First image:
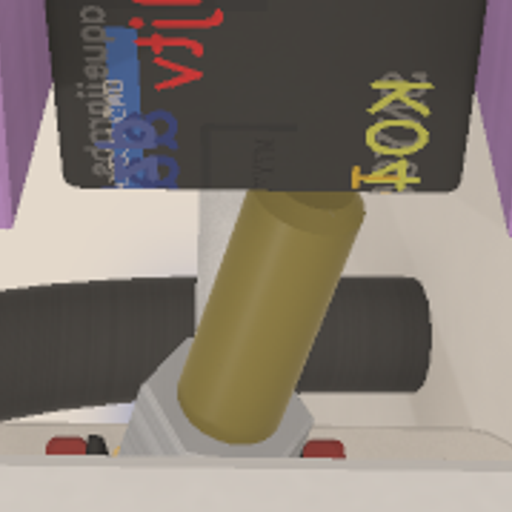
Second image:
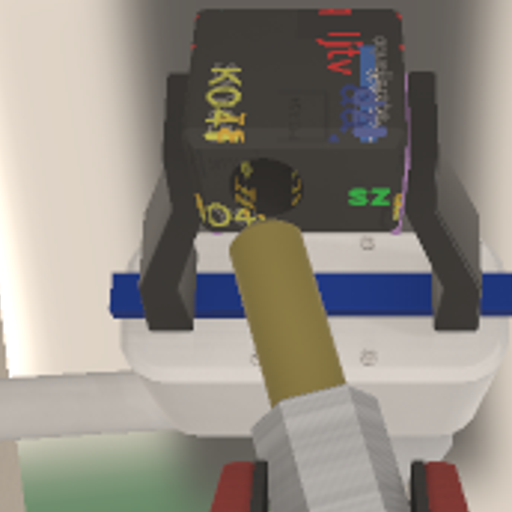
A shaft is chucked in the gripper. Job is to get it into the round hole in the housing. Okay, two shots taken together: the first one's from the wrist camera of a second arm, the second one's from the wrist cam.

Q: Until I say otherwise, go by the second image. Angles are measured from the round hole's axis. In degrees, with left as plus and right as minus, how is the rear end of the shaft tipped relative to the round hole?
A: -16.9°
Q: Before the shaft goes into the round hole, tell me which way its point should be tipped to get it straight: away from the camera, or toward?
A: Away
